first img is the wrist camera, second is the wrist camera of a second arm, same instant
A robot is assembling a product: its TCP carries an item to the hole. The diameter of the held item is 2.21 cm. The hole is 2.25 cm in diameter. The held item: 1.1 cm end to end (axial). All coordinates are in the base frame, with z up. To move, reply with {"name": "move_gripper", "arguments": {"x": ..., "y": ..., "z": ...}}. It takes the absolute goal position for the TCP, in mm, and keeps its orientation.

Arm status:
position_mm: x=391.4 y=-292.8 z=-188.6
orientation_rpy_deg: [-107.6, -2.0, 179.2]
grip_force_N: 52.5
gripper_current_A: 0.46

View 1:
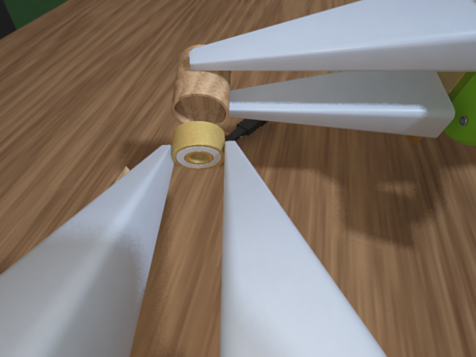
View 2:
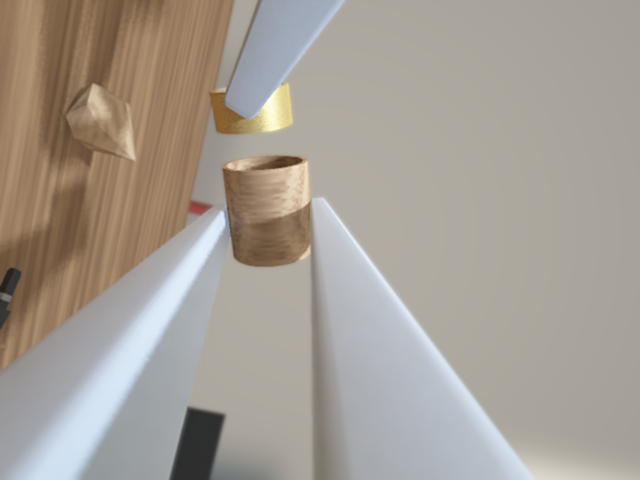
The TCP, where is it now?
x=391.4 y=-292.8 z=-188.6
